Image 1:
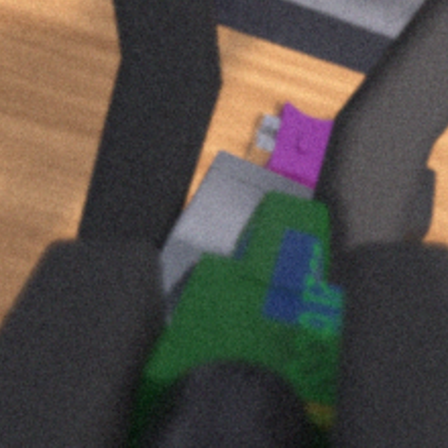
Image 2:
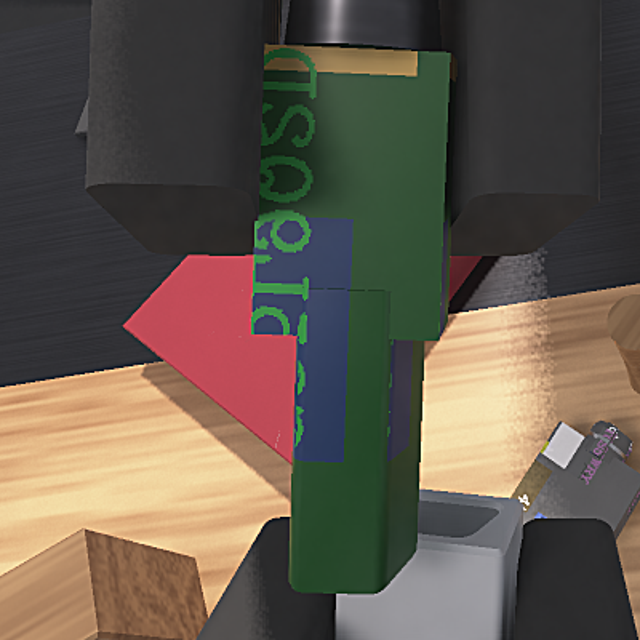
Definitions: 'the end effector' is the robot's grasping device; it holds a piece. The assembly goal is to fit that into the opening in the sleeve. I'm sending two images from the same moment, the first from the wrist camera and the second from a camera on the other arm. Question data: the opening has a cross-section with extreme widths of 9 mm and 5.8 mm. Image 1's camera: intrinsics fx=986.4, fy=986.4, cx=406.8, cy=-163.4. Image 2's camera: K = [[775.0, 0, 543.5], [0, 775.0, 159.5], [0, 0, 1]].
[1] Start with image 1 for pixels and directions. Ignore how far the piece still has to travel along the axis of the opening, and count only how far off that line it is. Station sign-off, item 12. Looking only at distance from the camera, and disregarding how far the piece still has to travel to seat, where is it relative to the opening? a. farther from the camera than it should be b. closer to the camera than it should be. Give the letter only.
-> b

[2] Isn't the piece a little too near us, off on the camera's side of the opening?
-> Yes

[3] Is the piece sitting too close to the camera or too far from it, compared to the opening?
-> Too close

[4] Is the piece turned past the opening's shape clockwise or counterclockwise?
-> counterclockwise

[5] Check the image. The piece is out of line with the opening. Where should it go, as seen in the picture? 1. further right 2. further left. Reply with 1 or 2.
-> 2

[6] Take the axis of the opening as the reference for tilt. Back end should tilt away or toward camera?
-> away

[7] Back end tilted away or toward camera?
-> toward
